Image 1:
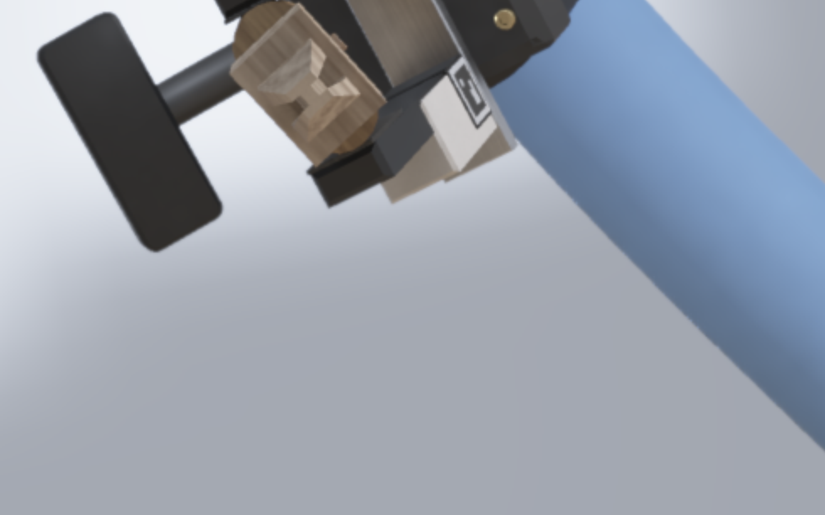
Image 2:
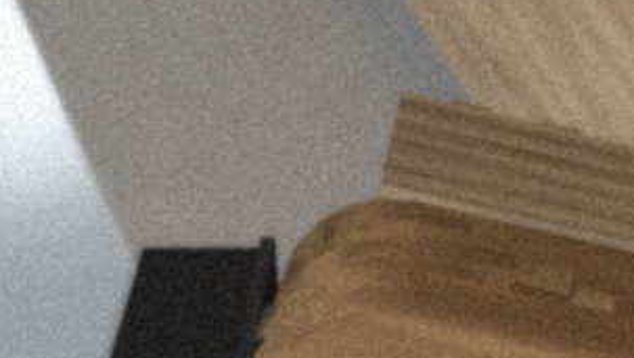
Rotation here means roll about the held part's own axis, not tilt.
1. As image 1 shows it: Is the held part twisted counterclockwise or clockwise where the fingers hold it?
Counterclockwise

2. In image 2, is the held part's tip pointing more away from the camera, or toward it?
Away

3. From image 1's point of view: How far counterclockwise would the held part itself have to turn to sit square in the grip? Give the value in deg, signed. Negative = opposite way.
-14

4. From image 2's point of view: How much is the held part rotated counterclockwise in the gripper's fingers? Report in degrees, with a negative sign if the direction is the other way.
-14
